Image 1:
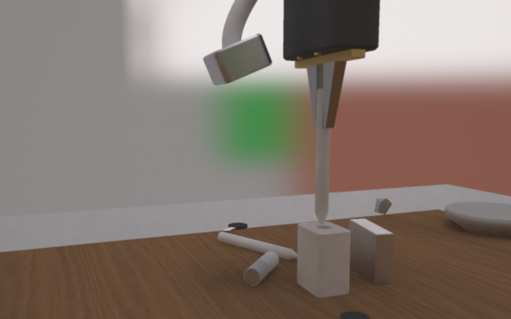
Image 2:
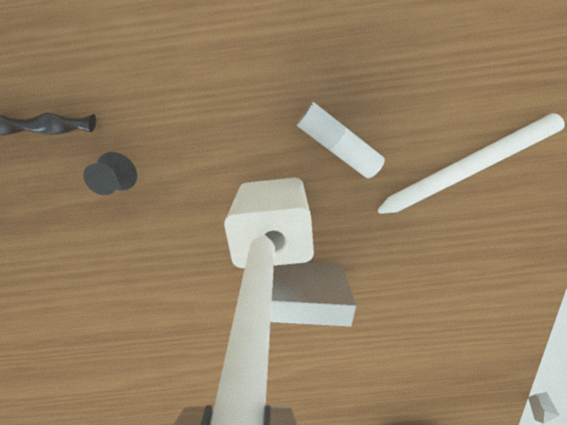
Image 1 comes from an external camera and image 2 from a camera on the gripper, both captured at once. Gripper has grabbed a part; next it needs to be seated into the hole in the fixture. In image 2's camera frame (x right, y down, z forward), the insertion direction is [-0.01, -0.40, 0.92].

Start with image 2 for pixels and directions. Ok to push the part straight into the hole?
No. Shift the part 4.7 mm right and 3.7 mm farther from the camera. Then push it straight in.
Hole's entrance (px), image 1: (323, 226)
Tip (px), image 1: (321, 224)
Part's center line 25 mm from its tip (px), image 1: (321, 191)
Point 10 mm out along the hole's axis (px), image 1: (324, 214)
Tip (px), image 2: (263, 237)
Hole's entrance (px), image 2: (273, 241)
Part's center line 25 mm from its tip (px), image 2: (259, 270)
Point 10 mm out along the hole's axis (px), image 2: (273, 253)
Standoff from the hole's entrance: 3.4 mm
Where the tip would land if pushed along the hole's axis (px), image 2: (264, 233)
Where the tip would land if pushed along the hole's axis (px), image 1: (321, 228)
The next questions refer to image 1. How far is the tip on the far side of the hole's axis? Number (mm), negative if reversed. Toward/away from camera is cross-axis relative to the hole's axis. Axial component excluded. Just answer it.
-5.6
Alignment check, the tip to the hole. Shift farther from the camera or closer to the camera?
Farther
